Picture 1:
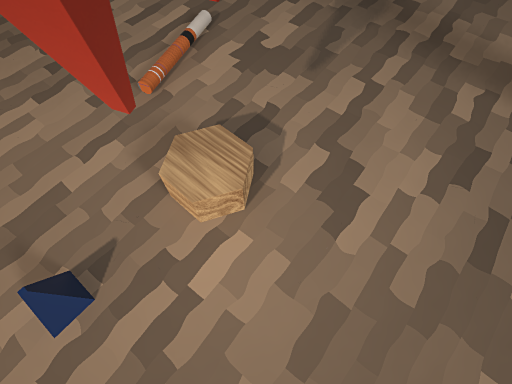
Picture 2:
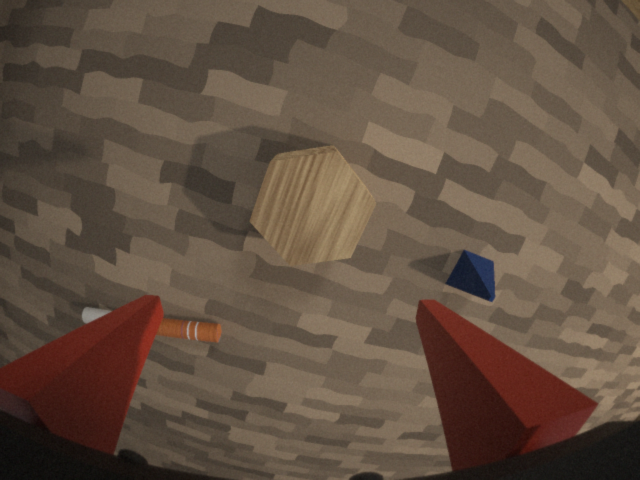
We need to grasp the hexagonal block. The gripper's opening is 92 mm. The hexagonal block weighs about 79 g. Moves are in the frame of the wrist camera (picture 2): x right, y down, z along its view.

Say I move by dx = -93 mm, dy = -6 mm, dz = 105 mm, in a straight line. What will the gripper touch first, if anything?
Nothing

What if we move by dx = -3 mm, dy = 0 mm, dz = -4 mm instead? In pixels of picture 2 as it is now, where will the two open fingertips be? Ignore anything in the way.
[150, 306] and [413, 311]

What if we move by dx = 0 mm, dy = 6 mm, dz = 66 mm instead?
[216, 293] and [381, 295]

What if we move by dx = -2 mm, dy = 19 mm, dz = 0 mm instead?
[162, 354] and [410, 360]

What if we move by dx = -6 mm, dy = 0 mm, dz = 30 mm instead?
[180, 291] and [385, 295]

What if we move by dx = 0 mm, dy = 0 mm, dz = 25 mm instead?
[187, 294] and [400, 297]

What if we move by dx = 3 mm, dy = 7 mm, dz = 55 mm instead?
[215, 298] and [392, 300]

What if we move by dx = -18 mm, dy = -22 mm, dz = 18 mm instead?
[142, 244] and [360, 246]

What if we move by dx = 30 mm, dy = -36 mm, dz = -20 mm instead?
[220, 197] and [521, 204]
